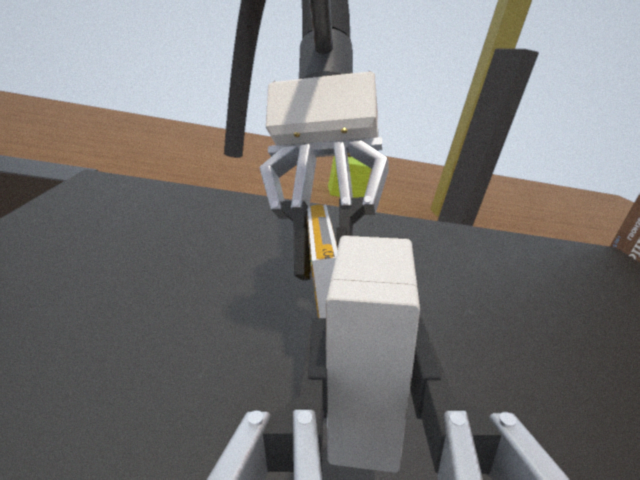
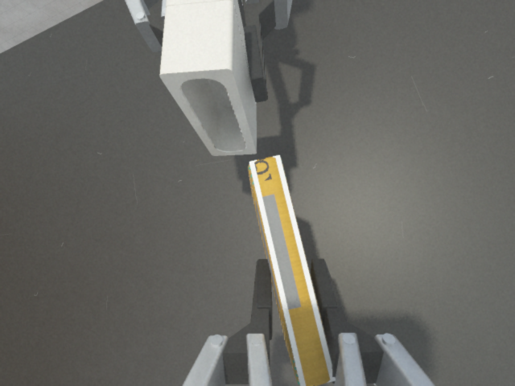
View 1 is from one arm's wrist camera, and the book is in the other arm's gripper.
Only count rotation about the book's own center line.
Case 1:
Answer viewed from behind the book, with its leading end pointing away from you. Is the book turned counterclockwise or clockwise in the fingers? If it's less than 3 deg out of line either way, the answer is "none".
none
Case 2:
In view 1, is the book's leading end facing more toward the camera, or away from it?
toward
